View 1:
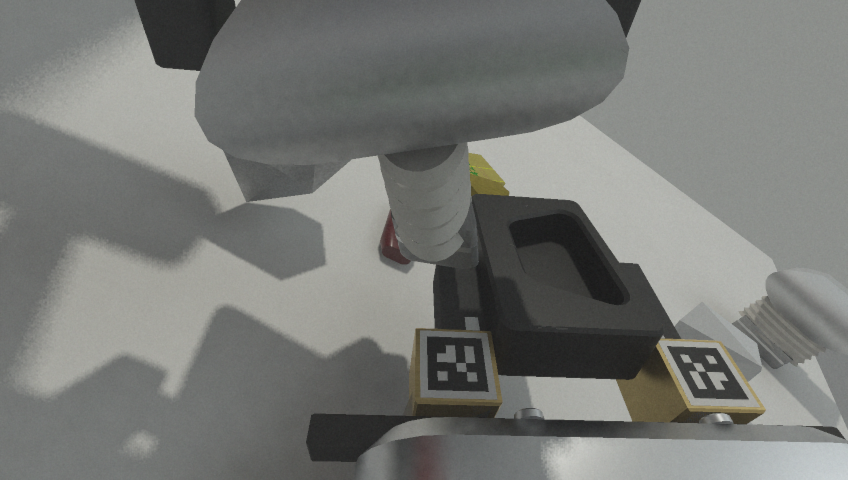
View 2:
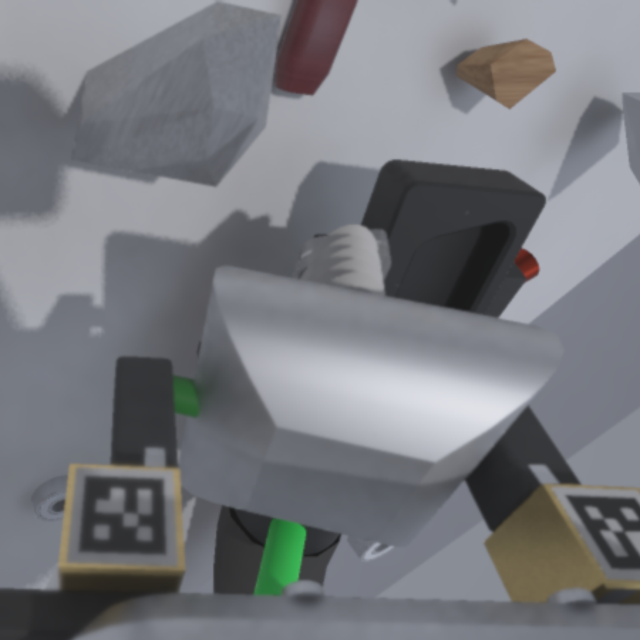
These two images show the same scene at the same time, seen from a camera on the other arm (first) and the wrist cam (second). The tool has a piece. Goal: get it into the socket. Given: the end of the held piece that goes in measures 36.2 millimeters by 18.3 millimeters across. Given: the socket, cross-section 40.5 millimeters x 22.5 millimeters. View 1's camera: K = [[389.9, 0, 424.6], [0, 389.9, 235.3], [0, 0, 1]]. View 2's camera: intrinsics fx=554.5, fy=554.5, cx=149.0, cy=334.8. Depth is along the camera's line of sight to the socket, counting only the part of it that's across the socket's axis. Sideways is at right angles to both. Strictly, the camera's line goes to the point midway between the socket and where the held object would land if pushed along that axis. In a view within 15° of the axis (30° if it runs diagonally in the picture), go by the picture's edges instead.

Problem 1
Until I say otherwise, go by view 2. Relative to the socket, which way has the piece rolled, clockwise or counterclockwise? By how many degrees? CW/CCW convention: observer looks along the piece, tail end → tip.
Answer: 1° counterclockwise
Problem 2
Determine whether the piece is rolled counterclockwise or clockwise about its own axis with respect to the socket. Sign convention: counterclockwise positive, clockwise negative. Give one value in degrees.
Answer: 1
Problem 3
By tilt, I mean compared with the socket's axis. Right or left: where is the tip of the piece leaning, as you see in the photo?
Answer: right
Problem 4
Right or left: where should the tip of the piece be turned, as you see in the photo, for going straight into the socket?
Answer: left
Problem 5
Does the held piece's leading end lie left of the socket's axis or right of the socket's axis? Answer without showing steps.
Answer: left
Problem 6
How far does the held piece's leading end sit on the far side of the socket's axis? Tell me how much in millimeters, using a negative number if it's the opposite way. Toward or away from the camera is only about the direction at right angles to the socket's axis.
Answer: -26
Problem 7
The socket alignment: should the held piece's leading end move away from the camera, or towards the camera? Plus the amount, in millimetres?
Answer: 26 mm away
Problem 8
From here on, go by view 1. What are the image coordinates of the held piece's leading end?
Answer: (435, 225)
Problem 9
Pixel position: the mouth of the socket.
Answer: (557, 247)
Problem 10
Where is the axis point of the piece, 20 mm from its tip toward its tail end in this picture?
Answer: (424, 159)
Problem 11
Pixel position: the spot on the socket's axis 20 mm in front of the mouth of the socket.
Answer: (581, 181)
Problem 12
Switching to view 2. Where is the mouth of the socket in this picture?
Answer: (442, 290)
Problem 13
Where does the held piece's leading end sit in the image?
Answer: (327, 281)
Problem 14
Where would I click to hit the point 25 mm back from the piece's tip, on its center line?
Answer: (328, 345)
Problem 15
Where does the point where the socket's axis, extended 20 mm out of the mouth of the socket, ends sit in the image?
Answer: (479, 333)
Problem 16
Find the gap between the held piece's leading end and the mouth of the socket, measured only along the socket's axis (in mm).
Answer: 4
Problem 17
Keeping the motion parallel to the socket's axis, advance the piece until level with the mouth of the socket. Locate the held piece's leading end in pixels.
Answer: (323, 274)
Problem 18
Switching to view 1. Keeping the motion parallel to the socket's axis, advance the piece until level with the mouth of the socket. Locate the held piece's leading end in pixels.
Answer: (433, 236)
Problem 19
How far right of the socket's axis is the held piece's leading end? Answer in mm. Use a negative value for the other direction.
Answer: -33
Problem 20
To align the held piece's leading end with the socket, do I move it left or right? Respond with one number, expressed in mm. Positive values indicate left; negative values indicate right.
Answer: -33
